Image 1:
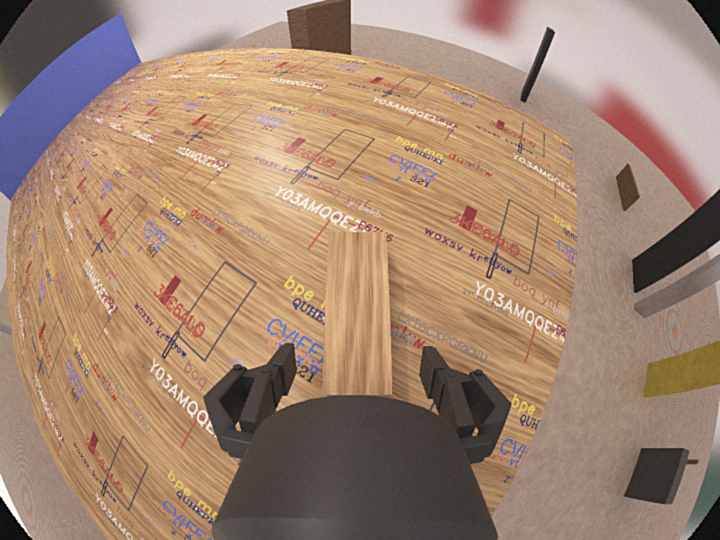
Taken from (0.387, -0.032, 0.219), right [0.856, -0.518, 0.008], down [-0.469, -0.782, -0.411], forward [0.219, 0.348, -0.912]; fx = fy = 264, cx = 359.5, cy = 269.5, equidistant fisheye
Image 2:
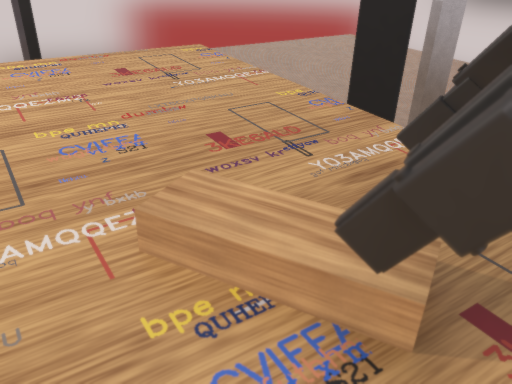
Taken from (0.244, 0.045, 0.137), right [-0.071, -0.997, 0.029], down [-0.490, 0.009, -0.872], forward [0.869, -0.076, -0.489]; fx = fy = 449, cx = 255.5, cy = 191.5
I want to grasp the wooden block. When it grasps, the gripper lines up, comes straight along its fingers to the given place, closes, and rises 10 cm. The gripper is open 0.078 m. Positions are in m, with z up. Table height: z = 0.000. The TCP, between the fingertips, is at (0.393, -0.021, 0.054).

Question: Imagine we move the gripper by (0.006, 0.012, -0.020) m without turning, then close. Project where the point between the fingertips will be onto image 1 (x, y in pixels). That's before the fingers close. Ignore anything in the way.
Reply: (356, 344)

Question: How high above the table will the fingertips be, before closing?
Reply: 0.034 m

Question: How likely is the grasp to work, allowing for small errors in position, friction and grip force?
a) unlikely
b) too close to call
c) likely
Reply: a

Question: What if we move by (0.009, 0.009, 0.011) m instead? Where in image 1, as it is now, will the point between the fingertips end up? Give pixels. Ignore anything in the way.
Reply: (363, 338)
